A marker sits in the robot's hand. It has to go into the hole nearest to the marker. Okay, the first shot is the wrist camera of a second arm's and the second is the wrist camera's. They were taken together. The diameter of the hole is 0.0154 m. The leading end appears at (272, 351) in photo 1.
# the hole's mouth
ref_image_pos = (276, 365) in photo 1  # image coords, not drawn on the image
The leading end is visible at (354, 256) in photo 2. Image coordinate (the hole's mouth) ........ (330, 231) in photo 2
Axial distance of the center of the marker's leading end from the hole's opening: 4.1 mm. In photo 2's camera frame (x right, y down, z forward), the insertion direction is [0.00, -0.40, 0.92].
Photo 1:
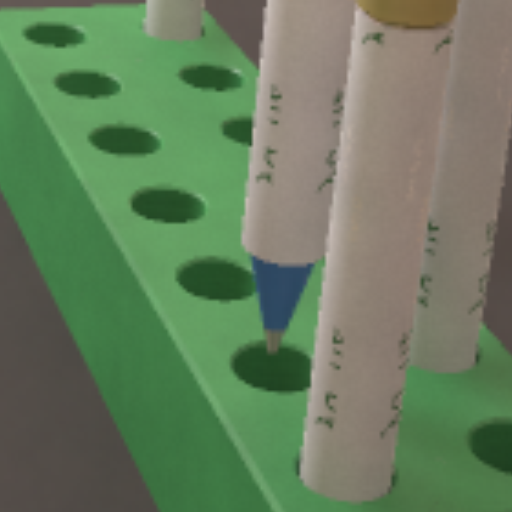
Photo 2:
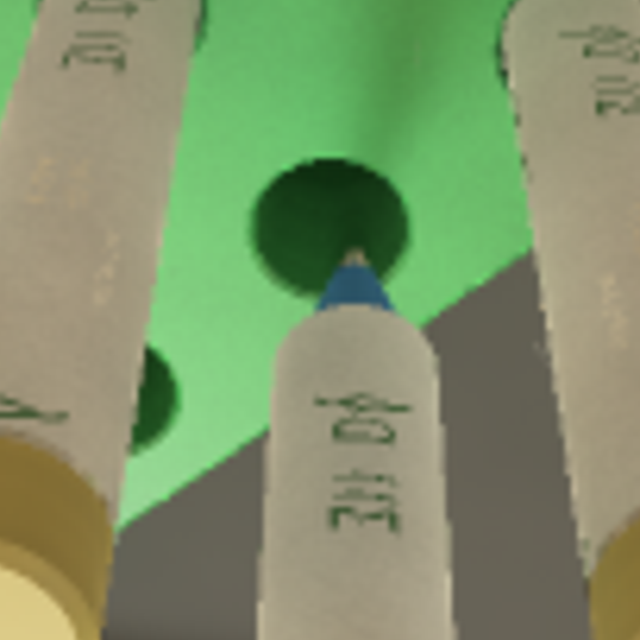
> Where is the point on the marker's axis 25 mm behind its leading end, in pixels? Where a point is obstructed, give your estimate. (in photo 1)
(287, 221)
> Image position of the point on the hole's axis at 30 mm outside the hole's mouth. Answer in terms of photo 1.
(294, 211)
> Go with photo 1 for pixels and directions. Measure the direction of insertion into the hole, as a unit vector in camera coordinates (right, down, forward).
[-0.09, 0.95, 0.31]
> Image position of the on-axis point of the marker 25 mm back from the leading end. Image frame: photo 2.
(354, 402)
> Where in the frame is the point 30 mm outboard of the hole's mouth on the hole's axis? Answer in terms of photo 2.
(327, 404)
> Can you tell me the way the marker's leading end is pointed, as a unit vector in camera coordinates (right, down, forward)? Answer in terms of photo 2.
[0.00, -0.40, 0.92]
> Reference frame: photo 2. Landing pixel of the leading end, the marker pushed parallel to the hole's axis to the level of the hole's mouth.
(354, 235)
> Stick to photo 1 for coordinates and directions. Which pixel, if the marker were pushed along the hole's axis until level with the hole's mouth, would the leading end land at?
(270, 371)
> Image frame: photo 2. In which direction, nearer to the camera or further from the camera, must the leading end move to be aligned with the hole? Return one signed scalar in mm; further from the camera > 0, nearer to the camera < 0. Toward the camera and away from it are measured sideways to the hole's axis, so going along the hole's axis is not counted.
-0.4
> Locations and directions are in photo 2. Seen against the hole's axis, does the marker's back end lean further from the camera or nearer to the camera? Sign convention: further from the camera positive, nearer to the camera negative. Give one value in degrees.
0
